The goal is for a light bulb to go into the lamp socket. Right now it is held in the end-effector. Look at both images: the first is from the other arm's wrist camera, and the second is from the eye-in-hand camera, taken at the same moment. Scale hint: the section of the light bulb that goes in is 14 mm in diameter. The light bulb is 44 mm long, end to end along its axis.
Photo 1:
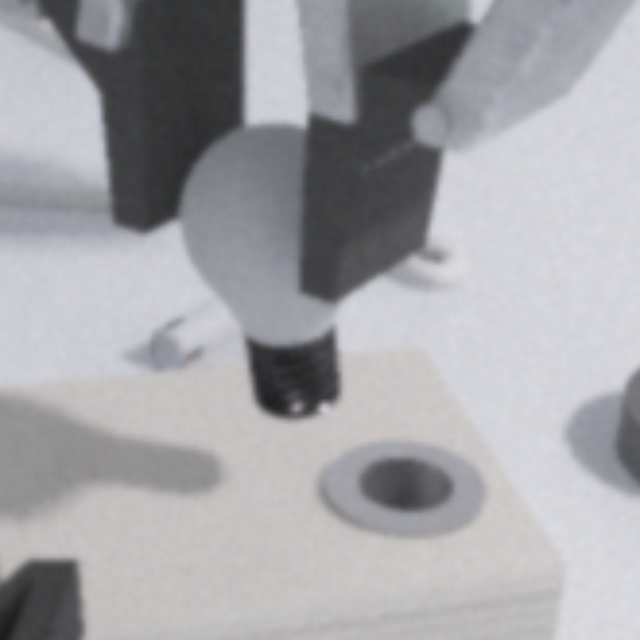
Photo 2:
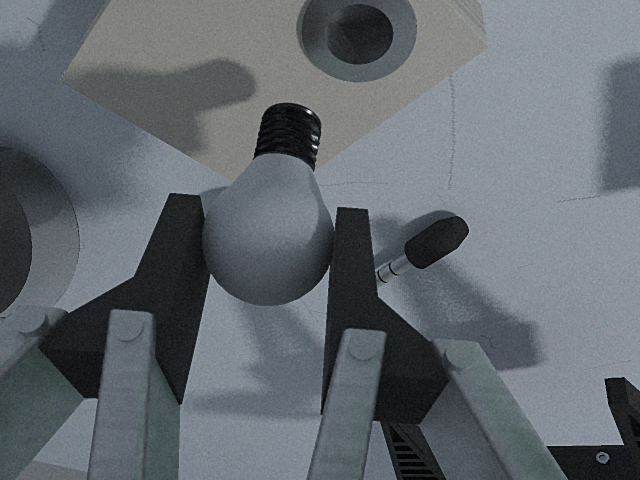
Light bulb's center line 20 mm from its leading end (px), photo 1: (283, 283)
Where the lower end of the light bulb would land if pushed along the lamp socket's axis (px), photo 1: (293, 487)

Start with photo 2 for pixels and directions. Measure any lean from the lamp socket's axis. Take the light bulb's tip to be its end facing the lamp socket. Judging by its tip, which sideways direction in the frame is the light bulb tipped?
Right

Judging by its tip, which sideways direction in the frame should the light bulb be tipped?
Left

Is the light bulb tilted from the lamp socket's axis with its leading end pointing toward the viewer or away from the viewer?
Toward

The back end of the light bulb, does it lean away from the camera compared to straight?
Yes
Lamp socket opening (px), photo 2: (358, 35)
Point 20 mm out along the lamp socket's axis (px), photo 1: (415, 375)
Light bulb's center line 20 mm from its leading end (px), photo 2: (277, 196)
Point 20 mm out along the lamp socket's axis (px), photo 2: (356, 94)
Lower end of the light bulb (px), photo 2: (292, 121)
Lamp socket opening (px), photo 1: (405, 484)
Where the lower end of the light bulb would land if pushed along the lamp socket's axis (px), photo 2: (298, 73)

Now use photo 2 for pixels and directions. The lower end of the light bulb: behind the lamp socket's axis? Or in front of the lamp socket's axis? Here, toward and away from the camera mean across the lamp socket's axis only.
Behind

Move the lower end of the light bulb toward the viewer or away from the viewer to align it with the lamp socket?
Toward
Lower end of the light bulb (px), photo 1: (297, 395)

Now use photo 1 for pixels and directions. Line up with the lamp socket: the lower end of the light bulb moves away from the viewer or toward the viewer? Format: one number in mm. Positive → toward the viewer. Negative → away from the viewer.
-3
